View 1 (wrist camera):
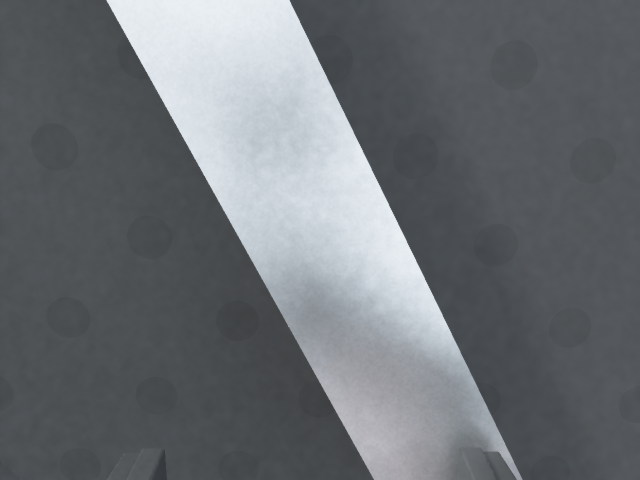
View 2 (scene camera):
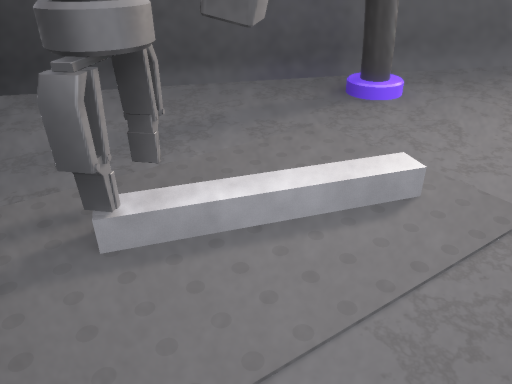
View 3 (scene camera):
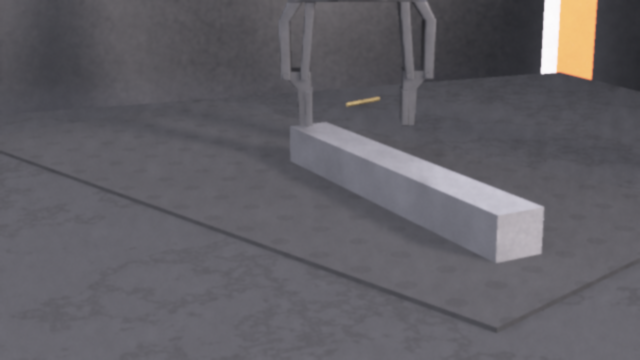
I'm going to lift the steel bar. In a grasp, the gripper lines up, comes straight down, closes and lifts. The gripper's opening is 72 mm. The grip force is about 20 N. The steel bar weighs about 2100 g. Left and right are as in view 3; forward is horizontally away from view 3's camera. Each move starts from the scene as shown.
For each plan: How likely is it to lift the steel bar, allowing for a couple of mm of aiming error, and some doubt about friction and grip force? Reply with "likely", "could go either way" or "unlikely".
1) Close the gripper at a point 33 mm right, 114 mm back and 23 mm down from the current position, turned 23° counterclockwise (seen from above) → could go either way
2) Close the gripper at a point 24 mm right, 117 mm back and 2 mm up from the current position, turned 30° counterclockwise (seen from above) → unlikely
